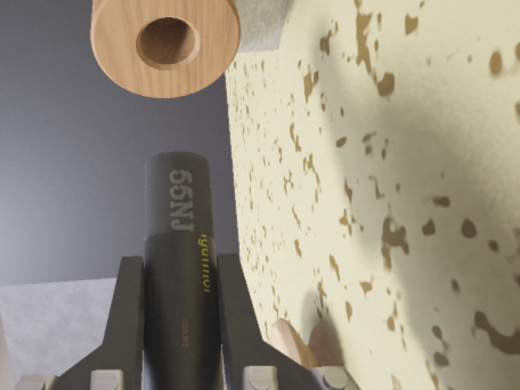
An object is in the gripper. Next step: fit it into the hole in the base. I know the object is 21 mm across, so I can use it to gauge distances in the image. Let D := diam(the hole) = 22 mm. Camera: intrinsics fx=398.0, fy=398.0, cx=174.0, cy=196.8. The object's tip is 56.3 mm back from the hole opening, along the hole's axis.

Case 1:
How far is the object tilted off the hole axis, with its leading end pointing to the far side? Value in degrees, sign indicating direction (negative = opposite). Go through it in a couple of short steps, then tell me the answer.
If it were straight, the object would be seen about 54° from end-on
It's seen about 62° from end-on
Its rear end leans 62 - 54 = 8° to the far side, so its leading end points to the near side
So: -8

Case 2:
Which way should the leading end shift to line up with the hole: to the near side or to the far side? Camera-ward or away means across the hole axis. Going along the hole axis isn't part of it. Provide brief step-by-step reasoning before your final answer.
Leading end at x=177, y=166, hole at x=168, y=45
Gap along the axis ≈ 56.3 mm
Pushed straight in, it lands at x=167, y=51
Its miss has a component of 6.4 px to the far side
Scale that way ≈ 2.11 px/mm
Offset = 6.4 / 2.11 = 3.0 mm
So: near side

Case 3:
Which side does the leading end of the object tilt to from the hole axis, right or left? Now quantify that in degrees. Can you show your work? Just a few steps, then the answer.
Leading end at x=177, y=166
50 mm back along its center line: x=181, y=326
If it were straight, that would be at x=189, y=321
The difference has a component of 8.5 px left
At about 3.72 px/mm, that's 8.5 / 3.72 = 2.3 mm
Its rear end leans asin(2.3 / 50) = 3° that way, so its leading end points right
So: right, 3°

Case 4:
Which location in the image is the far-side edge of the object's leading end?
x=178, y=180

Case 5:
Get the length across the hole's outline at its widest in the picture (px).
56 px

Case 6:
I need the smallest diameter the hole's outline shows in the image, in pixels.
47 px

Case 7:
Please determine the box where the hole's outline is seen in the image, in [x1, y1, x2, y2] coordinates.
[140, 20, 195, 67]

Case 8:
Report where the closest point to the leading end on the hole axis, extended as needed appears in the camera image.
x=177, y=160

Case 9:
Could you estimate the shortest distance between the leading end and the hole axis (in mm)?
3.1 mm
